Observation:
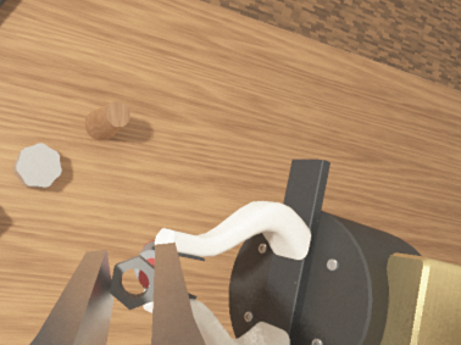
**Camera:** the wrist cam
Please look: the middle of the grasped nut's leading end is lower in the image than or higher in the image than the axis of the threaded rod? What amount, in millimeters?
Higher, 2 mm

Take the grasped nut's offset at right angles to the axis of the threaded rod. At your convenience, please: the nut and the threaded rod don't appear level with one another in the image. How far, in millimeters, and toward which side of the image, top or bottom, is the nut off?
Toward the top, 2 mm

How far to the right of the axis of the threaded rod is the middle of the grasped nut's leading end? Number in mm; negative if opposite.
-3

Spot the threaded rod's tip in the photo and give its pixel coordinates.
(149, 276)

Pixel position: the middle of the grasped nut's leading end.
(135, 279)

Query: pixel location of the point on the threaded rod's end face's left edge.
(138, 276)

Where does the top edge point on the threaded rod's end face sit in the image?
(149, 265)

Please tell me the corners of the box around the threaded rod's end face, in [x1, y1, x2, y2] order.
[138, 265, 160, 288]

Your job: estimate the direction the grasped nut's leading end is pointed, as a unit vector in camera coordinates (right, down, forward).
[0.00, 0.08, 1.00]

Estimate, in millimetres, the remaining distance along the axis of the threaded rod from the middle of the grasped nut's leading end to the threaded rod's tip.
Hard to tell from nearly end-on: probably 6 to 24 mm. A side view would help.

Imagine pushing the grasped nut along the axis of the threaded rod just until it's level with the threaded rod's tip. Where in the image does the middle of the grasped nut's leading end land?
(140, 269)
